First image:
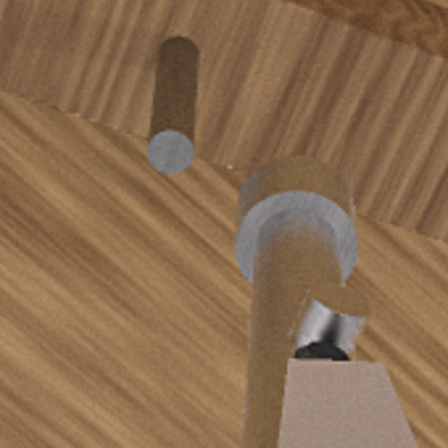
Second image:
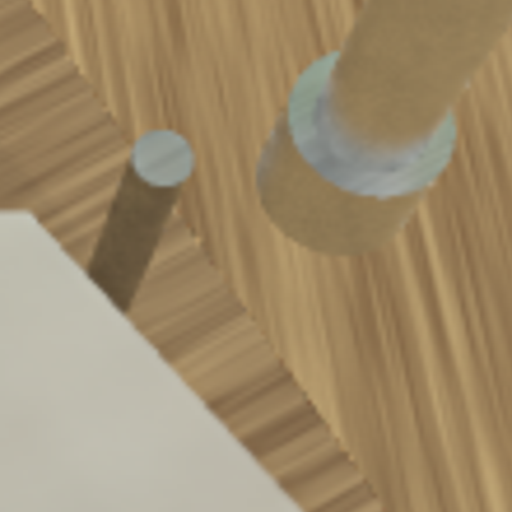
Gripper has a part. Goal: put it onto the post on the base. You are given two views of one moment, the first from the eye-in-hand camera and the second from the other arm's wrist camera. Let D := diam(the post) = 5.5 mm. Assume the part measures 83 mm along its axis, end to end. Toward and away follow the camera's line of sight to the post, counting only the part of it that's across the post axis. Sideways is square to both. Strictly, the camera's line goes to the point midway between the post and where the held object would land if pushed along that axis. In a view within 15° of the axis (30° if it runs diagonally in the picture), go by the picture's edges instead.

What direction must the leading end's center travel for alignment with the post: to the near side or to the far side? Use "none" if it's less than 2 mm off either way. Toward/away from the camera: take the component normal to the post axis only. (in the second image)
far side
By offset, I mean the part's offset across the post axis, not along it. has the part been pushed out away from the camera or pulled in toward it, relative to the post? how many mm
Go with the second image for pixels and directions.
pulled in toward the camera, 3.3 mm
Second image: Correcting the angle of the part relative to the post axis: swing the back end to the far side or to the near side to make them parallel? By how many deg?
near side, 3°
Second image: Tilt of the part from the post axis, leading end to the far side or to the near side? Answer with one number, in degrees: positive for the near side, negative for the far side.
3
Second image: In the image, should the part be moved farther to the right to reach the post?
No
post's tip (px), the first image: (170, 152)
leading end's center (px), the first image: (295, 208)
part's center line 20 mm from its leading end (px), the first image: (298, 287)
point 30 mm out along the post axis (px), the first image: (160, 271)
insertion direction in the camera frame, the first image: [-0.01, -0.45, 0.89]
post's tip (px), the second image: (162, 158)
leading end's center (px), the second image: (333, 186)
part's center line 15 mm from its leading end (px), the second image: (390, 90)
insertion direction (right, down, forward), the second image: [-0.05, 0.33, 0.94]
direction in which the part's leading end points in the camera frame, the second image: [-0.07, 0.37, 0.92]
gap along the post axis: 14.2 mm
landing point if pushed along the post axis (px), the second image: (291, 256)
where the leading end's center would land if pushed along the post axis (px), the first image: (291, 156)
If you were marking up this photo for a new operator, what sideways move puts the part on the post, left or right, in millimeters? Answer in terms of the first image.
Left, 14.2 mm
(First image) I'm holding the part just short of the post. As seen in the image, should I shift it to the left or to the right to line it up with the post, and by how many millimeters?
To the left, 14.2 mm
